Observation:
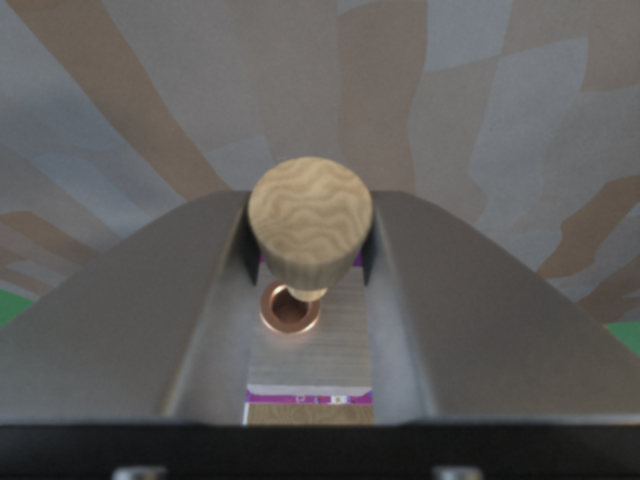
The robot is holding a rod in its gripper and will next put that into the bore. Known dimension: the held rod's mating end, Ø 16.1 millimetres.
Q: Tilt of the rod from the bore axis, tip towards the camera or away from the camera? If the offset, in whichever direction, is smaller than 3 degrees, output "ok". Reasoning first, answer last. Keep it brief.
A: If it were straight, the rod would be seen about 28° from end-on
It's seen about 16° from end-on
Its rear end leans 28 - 16 = 12° towards the camera, so its tip points away from the camera
=> Away

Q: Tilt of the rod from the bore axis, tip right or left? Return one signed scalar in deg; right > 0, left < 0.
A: 2

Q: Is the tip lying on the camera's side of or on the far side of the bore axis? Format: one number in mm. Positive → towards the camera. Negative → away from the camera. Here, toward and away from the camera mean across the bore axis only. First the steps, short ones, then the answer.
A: Tip at [307, 280], bore at [290, 303]
Gap along the axis ≈ 21.9 mm
Pushed straight in, it lands at [304, 303]
Its miss has a component of 1.2 px away from the camera
Scale that way ≈ 2.14 px/mm
Offset = 1.2 / 2.14 = 0.6 mm
=> -0.6

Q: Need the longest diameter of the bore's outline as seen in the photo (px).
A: 38

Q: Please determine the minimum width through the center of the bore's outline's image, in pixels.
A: 36

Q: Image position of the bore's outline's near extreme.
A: [288, 322]

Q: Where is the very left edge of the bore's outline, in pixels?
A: [271, 301]

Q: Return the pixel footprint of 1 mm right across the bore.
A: 2.3

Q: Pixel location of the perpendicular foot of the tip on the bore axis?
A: [292, 279]

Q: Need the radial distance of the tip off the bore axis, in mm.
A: 5.9
